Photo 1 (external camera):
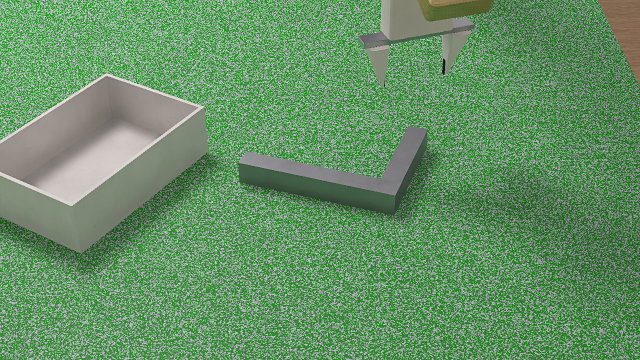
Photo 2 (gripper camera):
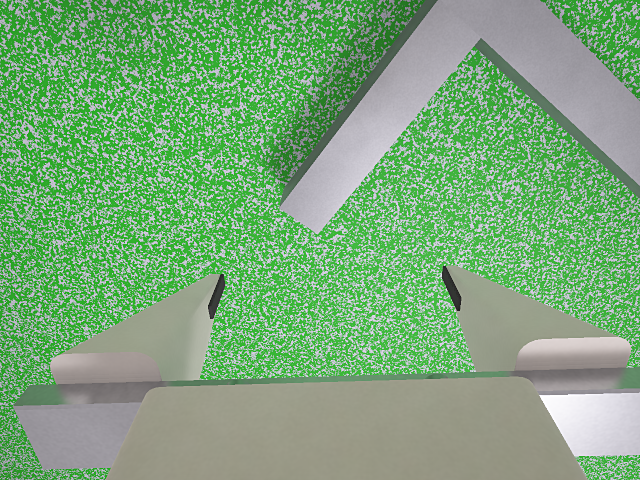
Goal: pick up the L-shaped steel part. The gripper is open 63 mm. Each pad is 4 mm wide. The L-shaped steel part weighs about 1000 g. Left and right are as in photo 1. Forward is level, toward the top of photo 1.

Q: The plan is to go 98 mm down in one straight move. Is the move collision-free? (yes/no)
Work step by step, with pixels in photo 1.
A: Path of the gripper's tip: (413, 79) to (409, 160)
Height above the table: 91 mm to -7 mm
After 92 mm, a finger hits the table at (438, 150).
Answer: no
